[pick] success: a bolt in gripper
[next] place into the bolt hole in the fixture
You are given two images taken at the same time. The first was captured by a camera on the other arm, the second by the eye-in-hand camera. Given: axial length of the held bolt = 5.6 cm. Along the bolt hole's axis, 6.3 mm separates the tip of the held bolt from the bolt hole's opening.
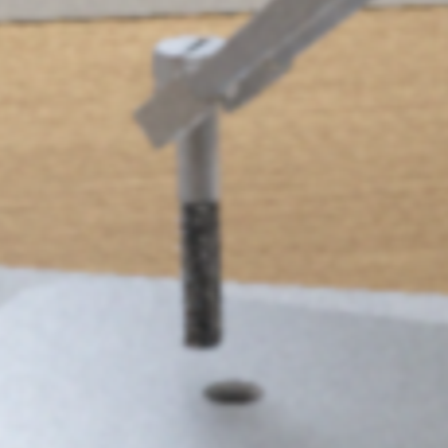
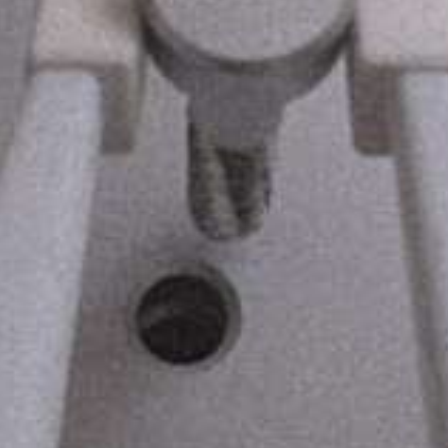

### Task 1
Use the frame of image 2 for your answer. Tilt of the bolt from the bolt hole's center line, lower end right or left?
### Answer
Right
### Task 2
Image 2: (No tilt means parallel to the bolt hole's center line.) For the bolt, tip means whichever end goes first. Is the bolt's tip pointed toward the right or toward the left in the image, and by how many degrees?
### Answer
Toward the right, 2.1°
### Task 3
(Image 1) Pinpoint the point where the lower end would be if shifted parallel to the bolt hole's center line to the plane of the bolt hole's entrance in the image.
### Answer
[202, 374]
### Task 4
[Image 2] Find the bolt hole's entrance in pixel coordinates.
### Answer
[182, 316]
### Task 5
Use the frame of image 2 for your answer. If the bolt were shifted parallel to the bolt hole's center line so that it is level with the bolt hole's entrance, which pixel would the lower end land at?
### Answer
[224, 222]
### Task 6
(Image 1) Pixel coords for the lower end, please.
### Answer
[202, 343]
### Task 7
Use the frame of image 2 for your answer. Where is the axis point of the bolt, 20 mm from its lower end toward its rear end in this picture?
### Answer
[233, 137]
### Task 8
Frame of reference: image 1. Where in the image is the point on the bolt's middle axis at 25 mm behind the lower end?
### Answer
[199, 214]
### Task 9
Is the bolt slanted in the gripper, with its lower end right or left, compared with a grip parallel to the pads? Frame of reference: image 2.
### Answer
Left
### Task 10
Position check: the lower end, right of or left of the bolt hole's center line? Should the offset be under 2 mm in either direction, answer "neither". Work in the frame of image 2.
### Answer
Right
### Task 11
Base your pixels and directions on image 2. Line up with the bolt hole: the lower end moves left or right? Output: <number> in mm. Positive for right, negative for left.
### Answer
-4
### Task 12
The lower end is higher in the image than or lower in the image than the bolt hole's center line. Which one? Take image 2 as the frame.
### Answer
Higher
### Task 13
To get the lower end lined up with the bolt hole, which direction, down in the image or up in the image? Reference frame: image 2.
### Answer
Down
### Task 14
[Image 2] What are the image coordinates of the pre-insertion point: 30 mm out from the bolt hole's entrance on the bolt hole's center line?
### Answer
[197, 230]
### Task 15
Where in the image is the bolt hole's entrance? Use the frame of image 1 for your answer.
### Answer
[233, 392]
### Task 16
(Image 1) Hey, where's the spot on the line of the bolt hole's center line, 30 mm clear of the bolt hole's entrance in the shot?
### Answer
[234, 234]
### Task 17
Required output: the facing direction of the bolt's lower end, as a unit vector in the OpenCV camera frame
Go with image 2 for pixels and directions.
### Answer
[-0.06, 0.37, 0.93]
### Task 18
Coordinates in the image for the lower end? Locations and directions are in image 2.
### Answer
[227, 204]
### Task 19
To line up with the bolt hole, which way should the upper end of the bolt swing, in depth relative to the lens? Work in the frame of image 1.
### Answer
Away from the lens
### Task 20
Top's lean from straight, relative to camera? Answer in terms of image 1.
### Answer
1.8° toward the camera.
